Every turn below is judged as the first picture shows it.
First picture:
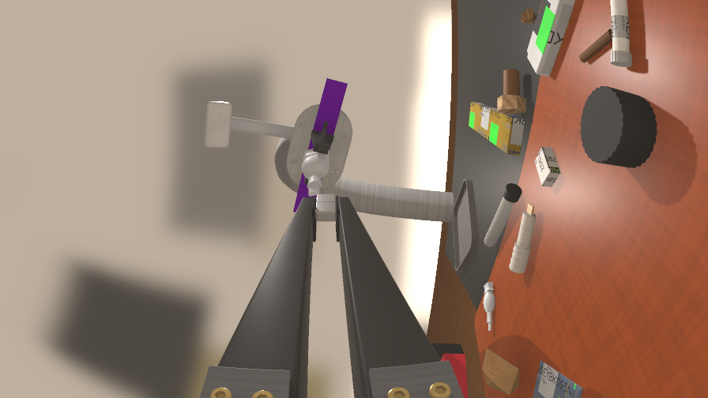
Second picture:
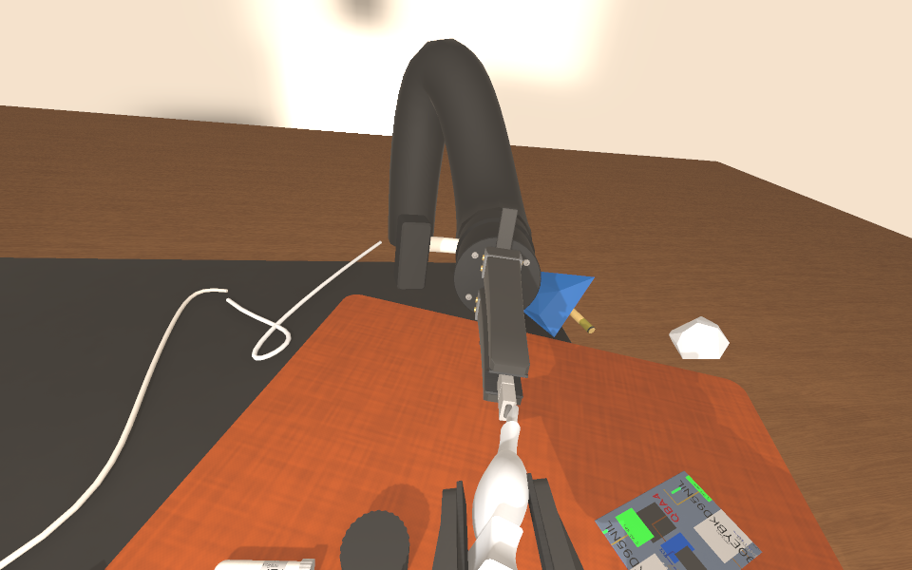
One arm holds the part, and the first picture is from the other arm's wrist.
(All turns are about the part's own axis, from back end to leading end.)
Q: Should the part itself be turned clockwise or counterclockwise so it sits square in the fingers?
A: Clockwise

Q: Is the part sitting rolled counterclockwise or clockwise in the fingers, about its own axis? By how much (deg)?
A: Counterclockwise, 30°
